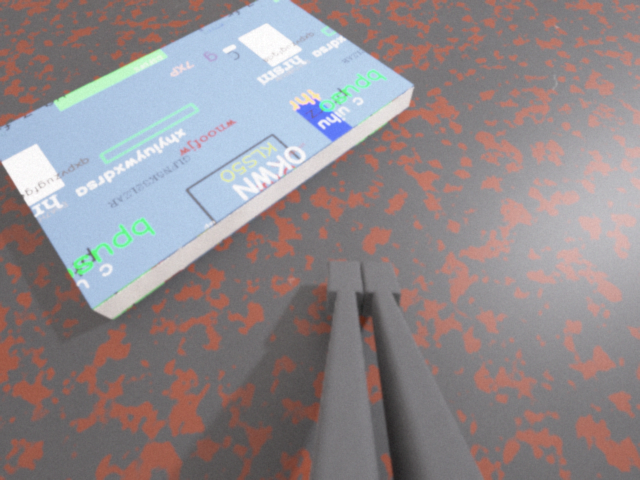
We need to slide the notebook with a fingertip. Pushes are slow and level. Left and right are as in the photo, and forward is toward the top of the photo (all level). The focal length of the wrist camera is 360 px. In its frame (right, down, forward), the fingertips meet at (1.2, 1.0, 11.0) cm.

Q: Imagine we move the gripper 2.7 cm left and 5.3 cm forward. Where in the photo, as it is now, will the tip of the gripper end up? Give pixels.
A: (280, 140)

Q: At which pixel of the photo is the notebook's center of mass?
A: (212, 120)

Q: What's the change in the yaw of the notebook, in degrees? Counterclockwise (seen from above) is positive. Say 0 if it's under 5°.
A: 9

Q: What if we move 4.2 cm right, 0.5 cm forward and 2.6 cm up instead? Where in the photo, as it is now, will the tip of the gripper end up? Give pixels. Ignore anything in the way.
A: (536, 212)

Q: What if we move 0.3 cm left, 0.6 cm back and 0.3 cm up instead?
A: (350, 288)
